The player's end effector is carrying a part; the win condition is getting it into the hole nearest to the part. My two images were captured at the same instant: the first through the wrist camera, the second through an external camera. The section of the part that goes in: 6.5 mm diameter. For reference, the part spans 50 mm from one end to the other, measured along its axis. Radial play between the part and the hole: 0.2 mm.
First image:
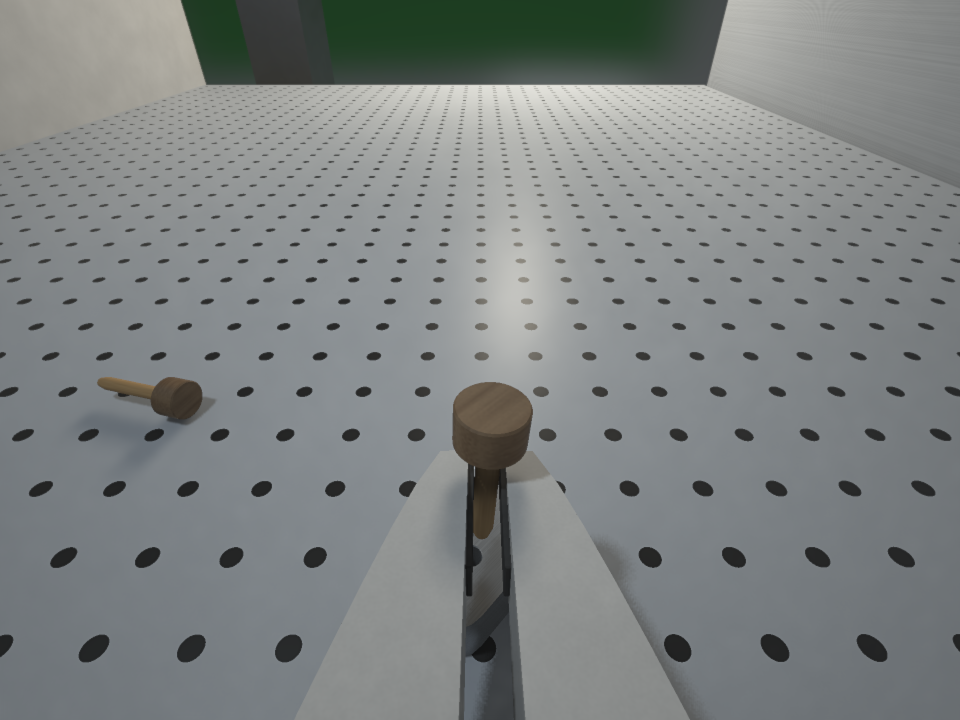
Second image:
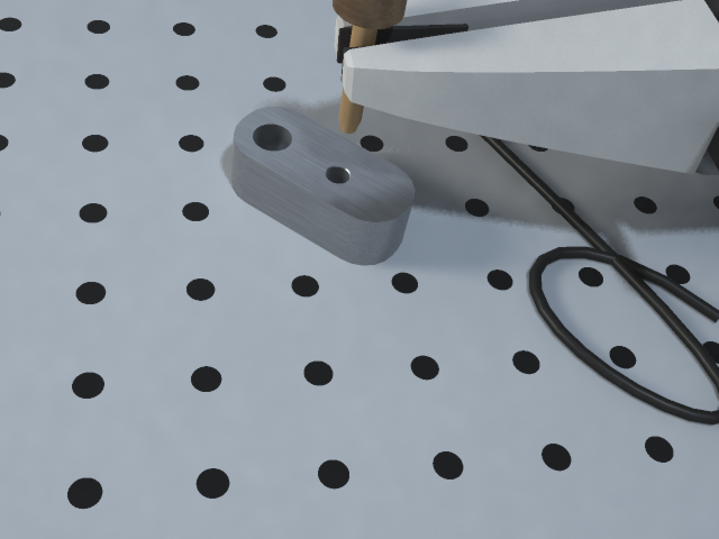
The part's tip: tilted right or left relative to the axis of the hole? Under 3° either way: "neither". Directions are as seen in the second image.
neither
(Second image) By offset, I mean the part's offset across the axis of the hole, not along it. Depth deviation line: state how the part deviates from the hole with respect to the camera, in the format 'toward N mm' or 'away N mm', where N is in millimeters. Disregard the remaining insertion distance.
away 3.6 mm
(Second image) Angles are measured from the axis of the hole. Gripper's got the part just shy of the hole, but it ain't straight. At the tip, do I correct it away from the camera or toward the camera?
Away
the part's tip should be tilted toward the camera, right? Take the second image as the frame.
no
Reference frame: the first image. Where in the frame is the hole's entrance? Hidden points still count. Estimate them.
(470, 555)
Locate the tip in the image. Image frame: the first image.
(481, 532)
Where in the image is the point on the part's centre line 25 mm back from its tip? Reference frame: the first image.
(486, 477)
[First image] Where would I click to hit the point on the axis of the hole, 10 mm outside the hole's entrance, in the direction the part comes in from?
(470, 537)
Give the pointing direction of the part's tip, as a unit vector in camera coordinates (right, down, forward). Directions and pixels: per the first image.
[-0.05, 0.79, 0.61]
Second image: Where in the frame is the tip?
(348, 128)
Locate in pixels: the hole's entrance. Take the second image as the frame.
(338, 174)
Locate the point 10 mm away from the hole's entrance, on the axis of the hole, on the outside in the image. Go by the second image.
(342, 149)
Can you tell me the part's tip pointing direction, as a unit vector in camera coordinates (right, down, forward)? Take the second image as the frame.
[-0.14, 0.67, 0.73]
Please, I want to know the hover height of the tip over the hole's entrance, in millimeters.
15.0
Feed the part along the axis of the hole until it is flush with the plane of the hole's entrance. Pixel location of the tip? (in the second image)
(341, 166)
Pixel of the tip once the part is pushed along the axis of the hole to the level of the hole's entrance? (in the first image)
(481, 560)
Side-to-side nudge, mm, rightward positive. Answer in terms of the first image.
-3.3 mm
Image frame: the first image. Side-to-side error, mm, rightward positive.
3.3 mm
